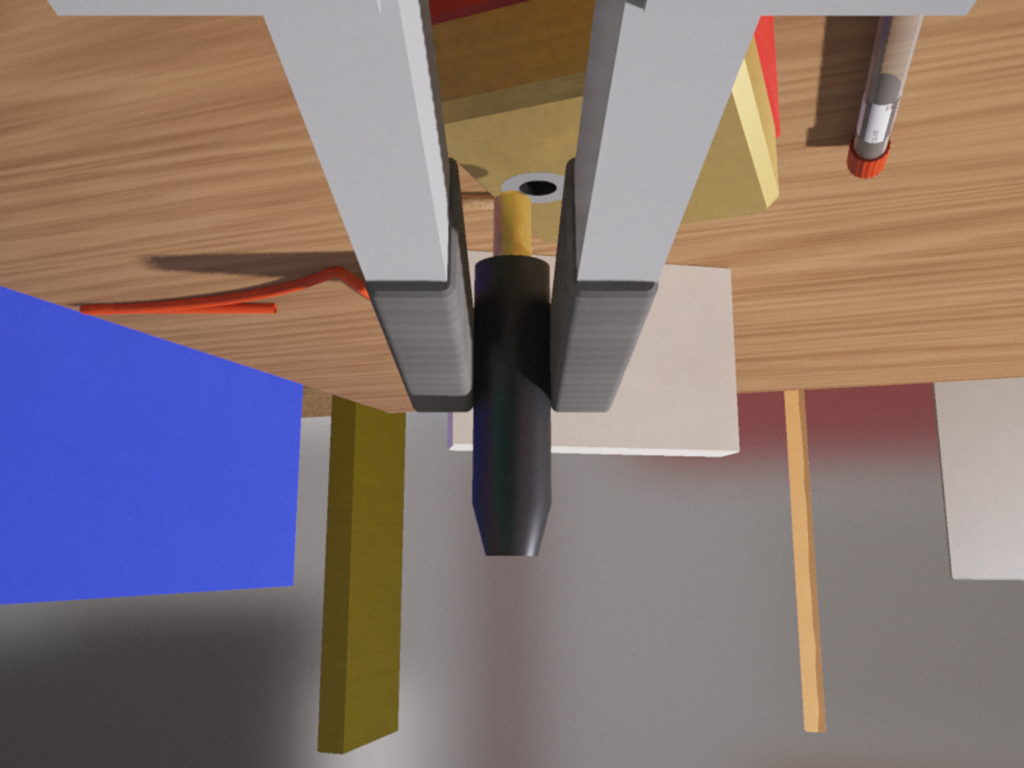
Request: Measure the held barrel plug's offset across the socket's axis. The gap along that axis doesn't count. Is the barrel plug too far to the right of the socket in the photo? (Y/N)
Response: N
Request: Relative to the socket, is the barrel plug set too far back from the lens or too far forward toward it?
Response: Too far forward toward the lens, 5 mm.
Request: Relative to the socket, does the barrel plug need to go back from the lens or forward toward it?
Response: Back from the lens, 5 mm.
